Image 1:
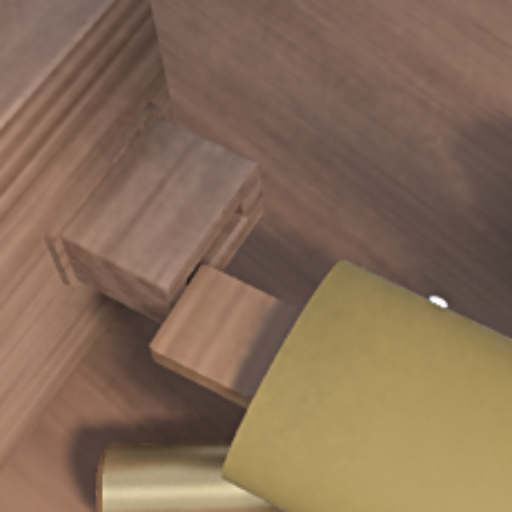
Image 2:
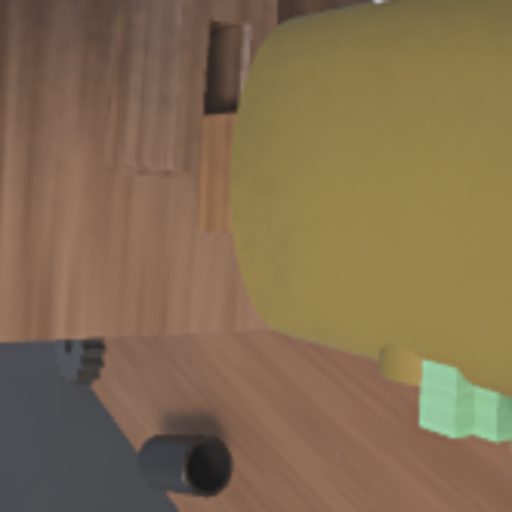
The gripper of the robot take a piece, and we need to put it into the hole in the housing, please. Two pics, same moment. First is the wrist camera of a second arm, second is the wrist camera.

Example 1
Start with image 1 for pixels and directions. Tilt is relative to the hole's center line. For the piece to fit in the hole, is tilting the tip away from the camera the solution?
Yes
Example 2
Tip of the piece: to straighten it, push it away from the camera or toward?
Away
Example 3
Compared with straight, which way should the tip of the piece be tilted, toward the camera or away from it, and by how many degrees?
Away from the camera, 4°
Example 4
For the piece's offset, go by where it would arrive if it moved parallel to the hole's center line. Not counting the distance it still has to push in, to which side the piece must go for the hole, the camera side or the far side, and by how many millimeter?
To the far side, 8.9 mm.
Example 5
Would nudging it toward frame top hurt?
No
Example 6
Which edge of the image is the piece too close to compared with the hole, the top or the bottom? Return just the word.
bottom
